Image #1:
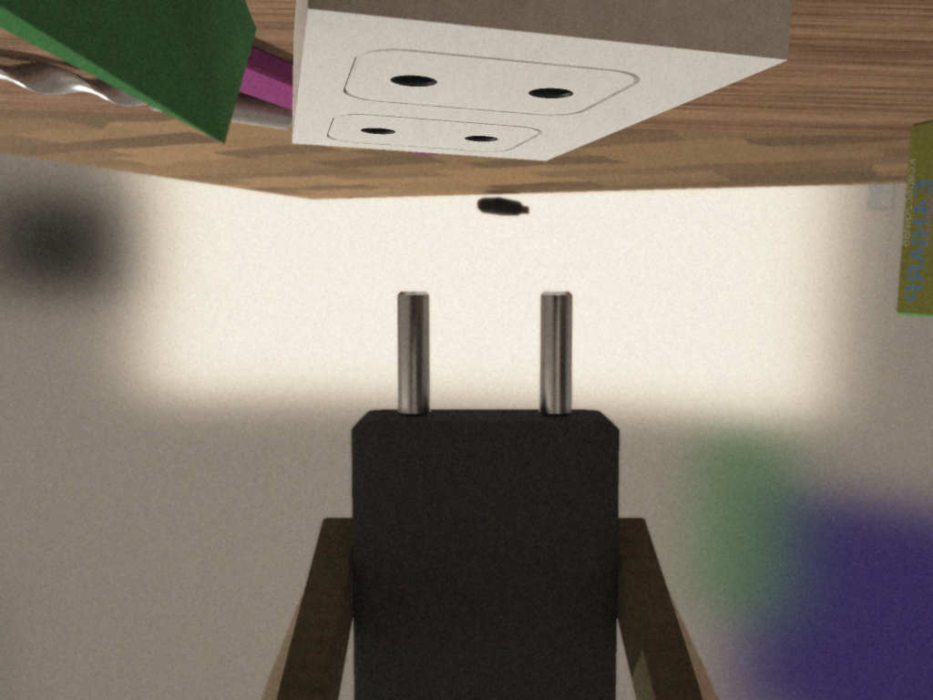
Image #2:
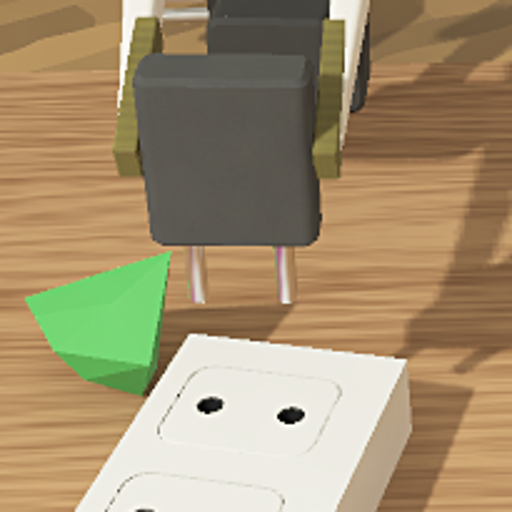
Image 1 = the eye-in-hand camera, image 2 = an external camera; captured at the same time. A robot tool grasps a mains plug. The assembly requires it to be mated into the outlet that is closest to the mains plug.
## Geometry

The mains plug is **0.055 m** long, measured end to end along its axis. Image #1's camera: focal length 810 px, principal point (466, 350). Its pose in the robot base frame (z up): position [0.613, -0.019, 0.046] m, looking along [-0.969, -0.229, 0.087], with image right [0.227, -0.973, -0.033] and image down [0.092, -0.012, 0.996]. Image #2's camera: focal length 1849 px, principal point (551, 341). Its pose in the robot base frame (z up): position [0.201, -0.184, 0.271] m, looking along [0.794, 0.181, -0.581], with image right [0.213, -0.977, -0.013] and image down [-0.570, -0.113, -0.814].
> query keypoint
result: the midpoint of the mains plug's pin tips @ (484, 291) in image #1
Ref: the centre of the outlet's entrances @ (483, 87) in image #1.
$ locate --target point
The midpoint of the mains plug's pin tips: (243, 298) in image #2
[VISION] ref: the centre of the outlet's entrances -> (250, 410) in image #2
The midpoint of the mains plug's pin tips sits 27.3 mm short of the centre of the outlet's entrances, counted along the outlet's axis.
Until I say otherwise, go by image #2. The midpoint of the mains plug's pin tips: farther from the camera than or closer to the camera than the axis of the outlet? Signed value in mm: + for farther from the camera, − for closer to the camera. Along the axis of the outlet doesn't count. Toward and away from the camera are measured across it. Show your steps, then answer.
Image #2: tip at (243, 298), outlet at (250, 410)
Image #1: tip at (484, 291), outlet at (483, 87)
Let g be the gap along the axis, d the offset away from image #2's camera, and s the offset to the right in image #2
s ≈ 1.7 mm
In image #2 it looks 23.8 mm out along the axis: 0.8 g + 0.6 d = 23.8
In image #1 it looks 25.7 mm out along the axis: 0.97 g - 0.22 d - 0.04 s = 25.7
Solving: g = 27.3 mm, d = 3.3 mm
=> 3.3

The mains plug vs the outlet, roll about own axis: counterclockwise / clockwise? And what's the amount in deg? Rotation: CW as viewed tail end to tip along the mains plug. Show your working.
Across its tip, its midline runs from (189, 298) to (297, 299)
Matched to the outlet, that would run from (192, 291) to (294, 306)
So it's rolled about 13° counterclockwise
=> counterclockwise, 13°

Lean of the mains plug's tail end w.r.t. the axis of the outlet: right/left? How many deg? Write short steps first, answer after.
Tip at (243, 298)
50 mm back along its center line: (224, 89)
If it were straight, that would be at (216, 90)
The difference has a component of 9.0 px right
At about 5.07 px/mm, that's 9.0 / 5.07 = 1.8 mm
Its tail end leans asin(1.8 / 50) = 2° that way, so its tip points left
=> right, 2°

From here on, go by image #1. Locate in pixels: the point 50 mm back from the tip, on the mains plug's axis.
(484, 656)

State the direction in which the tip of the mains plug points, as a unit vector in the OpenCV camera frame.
[0.00, -1.00, -0.07]

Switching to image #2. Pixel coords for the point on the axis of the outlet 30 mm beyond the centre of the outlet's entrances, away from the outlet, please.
(235, 298)

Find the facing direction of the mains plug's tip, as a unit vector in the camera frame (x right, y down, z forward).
[-0.02, 0.82, 0.57]

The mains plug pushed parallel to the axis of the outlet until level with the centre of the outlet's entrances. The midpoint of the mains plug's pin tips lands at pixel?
(257, 400)

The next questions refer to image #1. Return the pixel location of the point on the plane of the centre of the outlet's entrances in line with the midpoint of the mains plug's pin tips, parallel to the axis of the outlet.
(492, 80)

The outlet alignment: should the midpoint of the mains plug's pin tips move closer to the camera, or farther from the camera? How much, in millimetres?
farther, 3.7 mm
